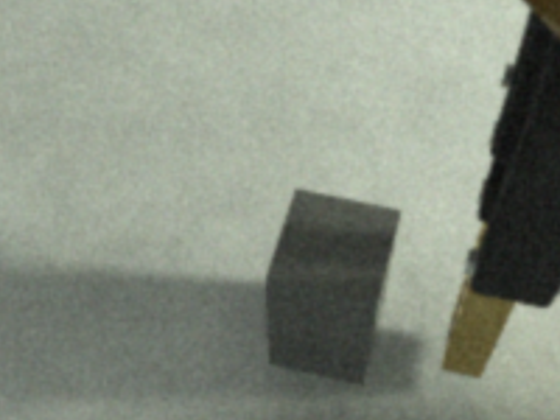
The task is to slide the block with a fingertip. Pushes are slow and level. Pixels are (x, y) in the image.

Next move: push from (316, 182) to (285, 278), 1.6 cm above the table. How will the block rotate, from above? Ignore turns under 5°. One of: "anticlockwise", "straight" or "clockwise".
anticlockwise
